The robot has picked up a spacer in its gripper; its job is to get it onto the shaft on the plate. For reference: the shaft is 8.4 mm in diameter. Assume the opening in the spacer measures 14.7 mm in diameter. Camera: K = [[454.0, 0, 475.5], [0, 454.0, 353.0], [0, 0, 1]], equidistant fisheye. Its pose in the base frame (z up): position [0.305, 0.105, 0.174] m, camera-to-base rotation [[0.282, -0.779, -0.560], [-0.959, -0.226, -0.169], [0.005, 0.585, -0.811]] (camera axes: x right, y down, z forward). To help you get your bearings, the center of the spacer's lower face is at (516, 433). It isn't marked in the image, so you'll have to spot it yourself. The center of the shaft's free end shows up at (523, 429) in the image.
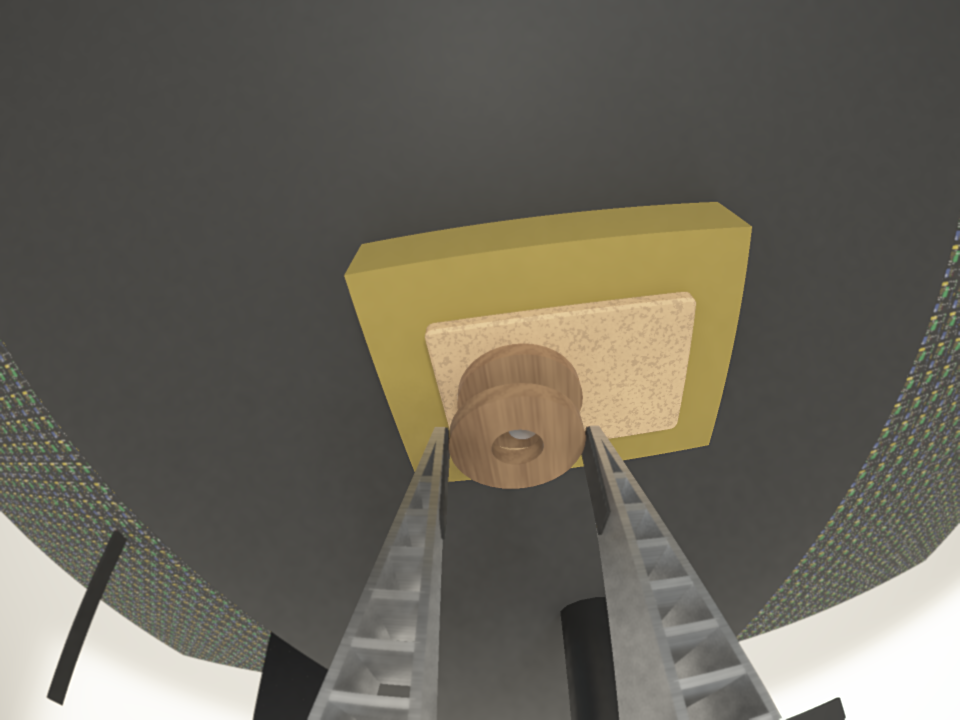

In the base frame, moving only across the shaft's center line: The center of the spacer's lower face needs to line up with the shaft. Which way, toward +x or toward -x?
+x

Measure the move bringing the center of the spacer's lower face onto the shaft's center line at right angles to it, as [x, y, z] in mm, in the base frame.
[1.8, -1.5, 0.0]

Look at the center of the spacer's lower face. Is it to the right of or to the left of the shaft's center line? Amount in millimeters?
2.1 mm left

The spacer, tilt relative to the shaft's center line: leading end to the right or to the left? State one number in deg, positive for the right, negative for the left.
0

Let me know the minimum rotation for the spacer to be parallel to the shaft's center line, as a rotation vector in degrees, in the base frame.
[0, 0, 0]

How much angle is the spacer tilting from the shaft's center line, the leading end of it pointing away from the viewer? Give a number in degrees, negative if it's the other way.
-1

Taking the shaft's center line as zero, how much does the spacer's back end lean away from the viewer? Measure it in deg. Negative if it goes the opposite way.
1

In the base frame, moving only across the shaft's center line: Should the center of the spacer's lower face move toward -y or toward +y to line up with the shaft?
-y

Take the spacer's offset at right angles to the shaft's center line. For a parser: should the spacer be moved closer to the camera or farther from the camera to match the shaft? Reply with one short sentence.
It should be moved closer to the camera.

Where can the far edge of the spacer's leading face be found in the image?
(520, 473)

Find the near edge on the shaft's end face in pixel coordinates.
(522, 418)

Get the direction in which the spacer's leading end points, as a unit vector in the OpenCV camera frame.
[-0.01, -0.59, 0.80]

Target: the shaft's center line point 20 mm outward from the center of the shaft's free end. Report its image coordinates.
(529, 484)

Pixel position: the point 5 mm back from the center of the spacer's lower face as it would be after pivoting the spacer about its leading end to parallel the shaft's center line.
(517, 445)

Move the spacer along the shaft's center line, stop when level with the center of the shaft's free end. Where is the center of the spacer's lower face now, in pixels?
(516, 432)
